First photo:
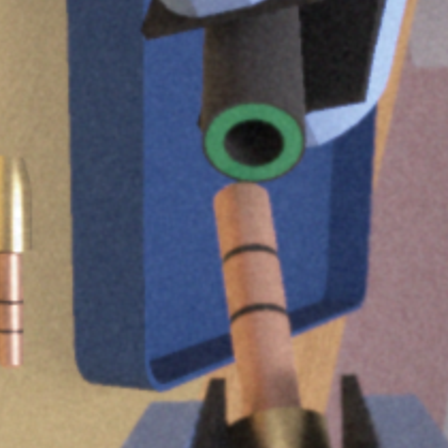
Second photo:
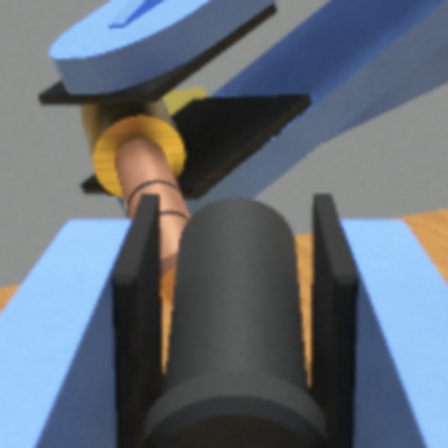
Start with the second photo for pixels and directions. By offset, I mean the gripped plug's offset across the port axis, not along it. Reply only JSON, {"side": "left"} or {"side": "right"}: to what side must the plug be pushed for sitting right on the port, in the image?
{"side": "right"}
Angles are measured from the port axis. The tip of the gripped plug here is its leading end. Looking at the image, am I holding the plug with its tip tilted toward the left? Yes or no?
No
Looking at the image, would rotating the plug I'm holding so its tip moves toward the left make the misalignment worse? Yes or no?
No
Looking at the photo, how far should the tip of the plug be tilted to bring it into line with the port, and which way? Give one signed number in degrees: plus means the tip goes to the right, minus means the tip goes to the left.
-13°
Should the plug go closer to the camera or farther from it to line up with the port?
Closer
